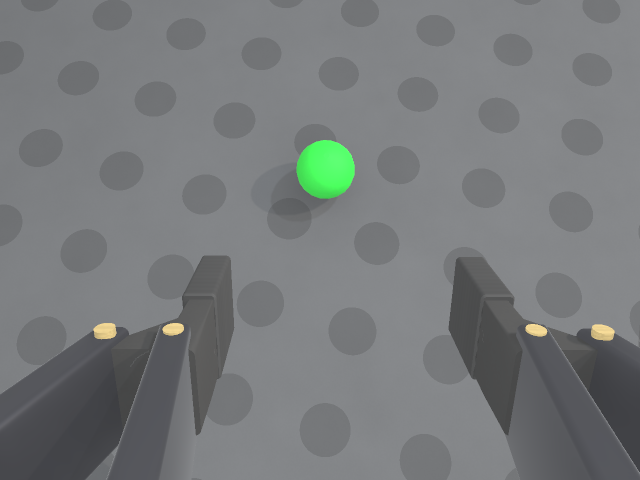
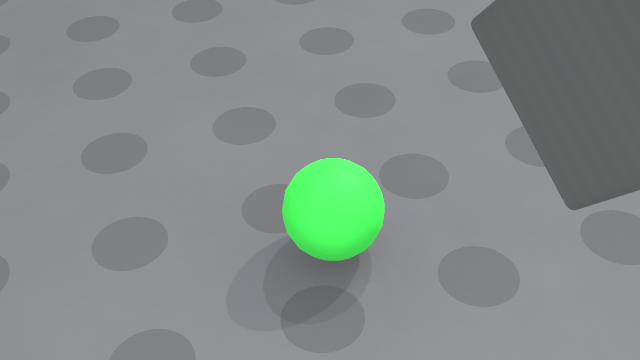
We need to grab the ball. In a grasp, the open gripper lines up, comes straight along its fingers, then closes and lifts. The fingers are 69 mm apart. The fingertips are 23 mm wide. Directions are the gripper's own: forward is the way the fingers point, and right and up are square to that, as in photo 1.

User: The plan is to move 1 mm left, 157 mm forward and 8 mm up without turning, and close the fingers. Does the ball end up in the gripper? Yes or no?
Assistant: Yes

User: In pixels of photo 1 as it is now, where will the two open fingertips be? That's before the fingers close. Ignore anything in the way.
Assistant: (267, 161) and (384, 162)

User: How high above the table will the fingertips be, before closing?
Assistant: 17 mm

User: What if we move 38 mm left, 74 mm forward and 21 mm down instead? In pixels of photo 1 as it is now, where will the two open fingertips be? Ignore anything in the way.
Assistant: (173, 262) and (324, 263)

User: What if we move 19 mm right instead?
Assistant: (291, 294) and (510, 295)
